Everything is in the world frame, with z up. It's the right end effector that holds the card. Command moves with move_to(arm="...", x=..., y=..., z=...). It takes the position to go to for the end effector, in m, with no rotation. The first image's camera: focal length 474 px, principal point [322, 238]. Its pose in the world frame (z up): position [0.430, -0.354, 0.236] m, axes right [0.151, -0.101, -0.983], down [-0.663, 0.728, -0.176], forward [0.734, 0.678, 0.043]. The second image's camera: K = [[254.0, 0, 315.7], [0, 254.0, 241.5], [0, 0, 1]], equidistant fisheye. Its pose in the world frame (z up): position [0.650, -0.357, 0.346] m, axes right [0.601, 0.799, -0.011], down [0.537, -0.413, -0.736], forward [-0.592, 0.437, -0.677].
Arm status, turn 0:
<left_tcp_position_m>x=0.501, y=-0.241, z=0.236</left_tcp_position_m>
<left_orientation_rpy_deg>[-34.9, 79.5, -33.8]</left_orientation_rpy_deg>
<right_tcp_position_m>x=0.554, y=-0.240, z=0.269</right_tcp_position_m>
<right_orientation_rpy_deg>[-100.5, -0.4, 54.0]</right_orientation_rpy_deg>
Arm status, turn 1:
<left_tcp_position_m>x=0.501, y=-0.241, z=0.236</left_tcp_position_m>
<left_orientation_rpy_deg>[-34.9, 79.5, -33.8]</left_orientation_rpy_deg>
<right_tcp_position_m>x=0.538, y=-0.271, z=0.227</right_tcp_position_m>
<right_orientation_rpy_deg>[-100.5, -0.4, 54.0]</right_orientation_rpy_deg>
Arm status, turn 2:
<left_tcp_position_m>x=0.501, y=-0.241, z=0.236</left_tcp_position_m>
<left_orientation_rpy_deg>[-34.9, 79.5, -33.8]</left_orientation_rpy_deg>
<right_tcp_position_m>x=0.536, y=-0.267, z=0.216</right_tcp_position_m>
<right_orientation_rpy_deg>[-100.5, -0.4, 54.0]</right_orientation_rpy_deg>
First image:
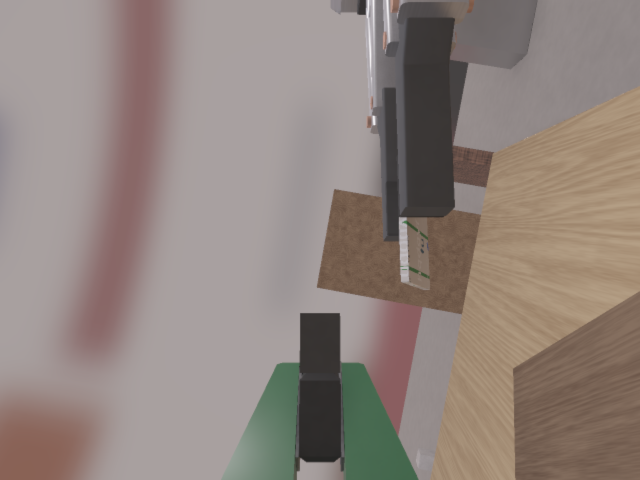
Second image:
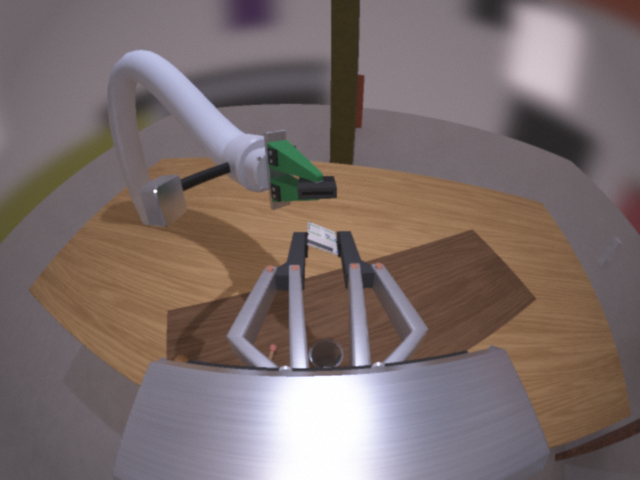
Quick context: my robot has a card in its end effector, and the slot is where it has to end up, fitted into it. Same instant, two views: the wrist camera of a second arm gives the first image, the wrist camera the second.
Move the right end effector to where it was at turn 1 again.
move_to(arm="right", x=0.538, y=-0.271, z=0.227)

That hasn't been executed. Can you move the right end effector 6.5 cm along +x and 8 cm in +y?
move_to(arm="right", x=0.601, y=-0.187, z=0.216)
